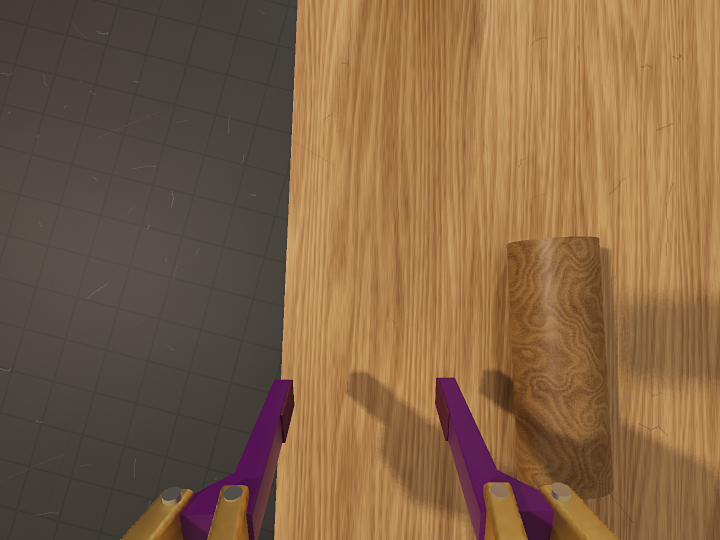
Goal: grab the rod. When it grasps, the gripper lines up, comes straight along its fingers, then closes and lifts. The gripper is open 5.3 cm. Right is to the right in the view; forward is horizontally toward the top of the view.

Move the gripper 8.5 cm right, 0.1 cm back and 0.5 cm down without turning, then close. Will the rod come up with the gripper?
No

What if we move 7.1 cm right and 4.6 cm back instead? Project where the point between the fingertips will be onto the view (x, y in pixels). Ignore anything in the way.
[557, 517]

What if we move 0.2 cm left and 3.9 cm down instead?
[360, 372]

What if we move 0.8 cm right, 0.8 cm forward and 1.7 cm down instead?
[383, 362]

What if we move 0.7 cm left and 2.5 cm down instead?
[348, 378]
